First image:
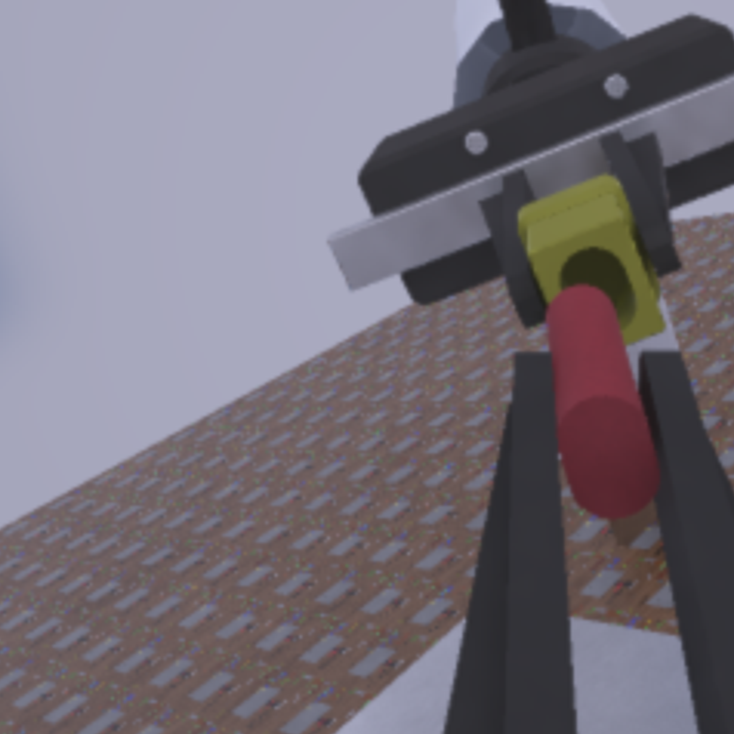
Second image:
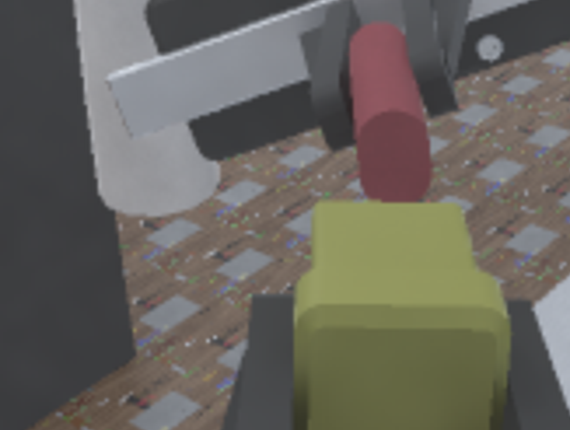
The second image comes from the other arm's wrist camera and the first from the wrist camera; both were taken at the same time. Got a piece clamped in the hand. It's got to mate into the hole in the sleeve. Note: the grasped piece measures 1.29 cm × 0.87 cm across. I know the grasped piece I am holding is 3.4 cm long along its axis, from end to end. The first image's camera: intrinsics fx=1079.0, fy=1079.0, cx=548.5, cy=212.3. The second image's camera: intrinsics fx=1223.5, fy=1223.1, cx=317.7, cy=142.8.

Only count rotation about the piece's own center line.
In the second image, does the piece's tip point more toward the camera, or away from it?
toward
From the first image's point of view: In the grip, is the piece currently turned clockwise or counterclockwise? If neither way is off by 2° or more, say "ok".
counterclockwise
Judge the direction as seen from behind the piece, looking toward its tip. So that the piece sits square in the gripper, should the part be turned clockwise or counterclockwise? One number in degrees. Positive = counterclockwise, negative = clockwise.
-15
